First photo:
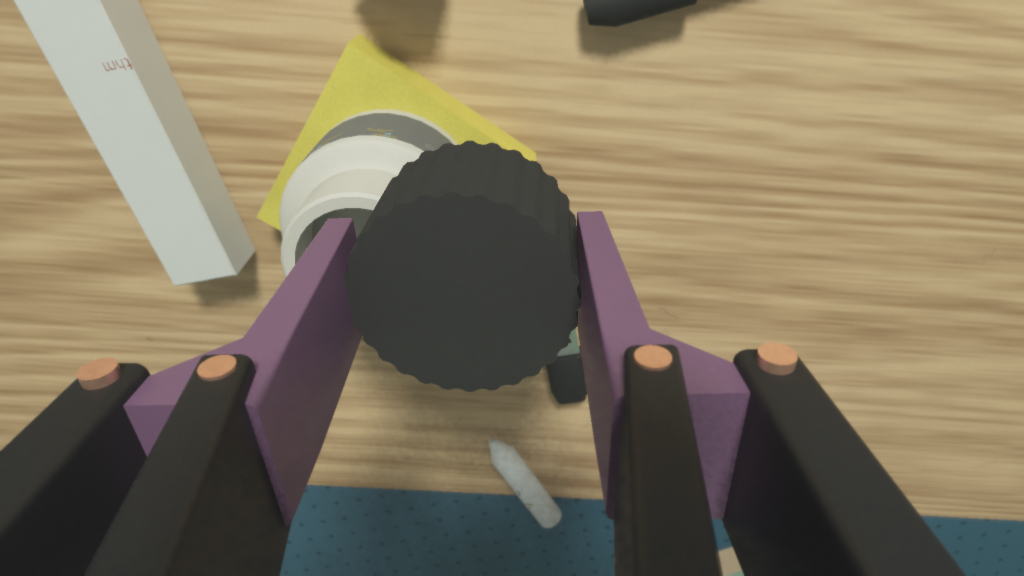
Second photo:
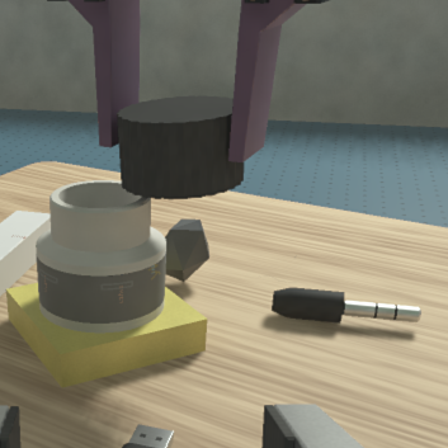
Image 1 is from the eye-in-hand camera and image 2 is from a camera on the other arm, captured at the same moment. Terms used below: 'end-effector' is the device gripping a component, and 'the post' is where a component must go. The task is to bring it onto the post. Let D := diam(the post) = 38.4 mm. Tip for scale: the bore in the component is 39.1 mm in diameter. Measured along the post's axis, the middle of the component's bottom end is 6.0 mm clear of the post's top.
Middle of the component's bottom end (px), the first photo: [476, 237]
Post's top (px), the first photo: [361, 268]
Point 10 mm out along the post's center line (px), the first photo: [352, 290]
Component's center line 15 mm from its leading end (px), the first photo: [468, 273]
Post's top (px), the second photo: [100, 194]
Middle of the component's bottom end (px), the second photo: [181, 180]
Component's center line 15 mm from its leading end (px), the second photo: [181, 138]
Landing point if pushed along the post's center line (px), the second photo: [181, 196]
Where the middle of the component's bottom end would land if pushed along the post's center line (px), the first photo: [478, 226]
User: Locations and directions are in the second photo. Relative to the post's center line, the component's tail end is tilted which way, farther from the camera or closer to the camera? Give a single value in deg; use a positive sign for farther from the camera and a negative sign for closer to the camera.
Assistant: 0
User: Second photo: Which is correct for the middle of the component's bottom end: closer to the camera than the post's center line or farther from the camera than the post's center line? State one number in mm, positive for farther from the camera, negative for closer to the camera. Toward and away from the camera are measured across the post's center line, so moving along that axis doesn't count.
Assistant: -2.9
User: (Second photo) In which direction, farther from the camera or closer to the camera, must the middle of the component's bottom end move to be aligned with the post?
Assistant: Farther
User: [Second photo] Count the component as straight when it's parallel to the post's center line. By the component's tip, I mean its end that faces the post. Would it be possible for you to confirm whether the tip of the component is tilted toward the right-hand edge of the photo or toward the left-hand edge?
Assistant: It is tilted toward the right-hand edge.
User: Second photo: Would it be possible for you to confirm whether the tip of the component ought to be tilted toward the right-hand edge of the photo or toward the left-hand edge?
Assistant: It ought to be tilted toward the left-hand edge.
